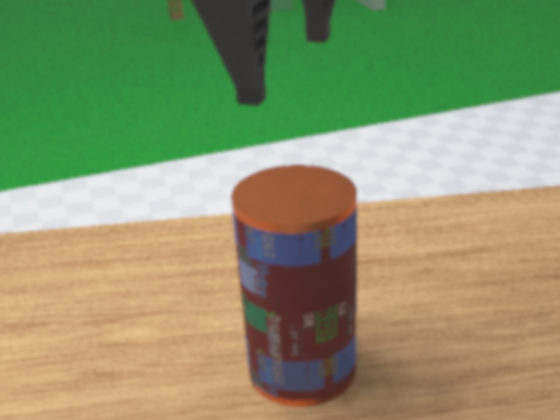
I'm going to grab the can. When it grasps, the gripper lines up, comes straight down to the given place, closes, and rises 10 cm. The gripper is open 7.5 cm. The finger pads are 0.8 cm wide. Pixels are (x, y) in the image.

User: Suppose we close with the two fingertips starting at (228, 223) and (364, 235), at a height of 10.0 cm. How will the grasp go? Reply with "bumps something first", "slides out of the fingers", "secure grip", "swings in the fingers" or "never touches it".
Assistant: secure grip
